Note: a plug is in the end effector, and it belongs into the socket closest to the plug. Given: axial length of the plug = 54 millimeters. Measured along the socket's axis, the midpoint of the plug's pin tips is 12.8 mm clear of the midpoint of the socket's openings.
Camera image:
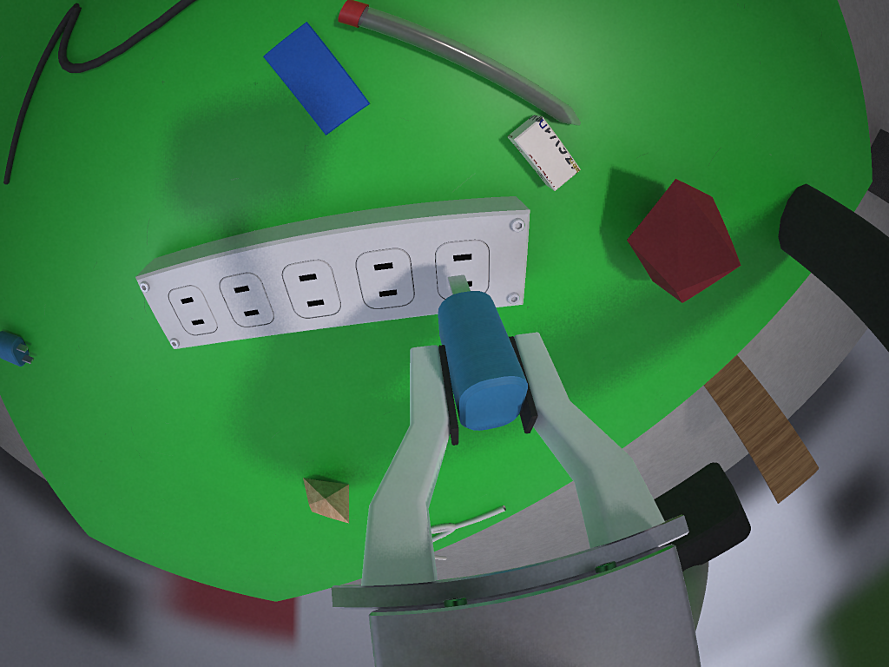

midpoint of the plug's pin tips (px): (456, 290)
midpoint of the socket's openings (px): (463, 271)
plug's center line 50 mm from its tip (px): (491, 399)
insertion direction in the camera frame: [-0.12, -0.62, 0.77]
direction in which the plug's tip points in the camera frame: [-0.17, -0.70, 0.69]
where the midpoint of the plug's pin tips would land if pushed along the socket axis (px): (451, 274)
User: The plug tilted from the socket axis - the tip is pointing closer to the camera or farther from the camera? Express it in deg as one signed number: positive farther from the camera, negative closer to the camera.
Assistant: -7
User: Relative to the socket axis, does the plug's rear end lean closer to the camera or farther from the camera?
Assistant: farther
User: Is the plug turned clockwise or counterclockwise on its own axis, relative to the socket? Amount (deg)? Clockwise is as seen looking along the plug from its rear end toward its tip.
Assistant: 0 degrees
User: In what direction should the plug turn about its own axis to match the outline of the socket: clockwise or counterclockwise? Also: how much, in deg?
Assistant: 0 degrees
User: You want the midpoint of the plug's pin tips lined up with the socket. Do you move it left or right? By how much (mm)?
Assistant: right, 4.8 mm
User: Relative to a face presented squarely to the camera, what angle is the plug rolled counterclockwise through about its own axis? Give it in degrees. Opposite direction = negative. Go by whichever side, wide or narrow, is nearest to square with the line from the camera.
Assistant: -13
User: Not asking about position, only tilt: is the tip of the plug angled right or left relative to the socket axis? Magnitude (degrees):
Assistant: left, 1 degree
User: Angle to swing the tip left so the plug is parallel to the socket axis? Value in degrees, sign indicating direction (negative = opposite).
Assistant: -1
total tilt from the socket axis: 7 degrees
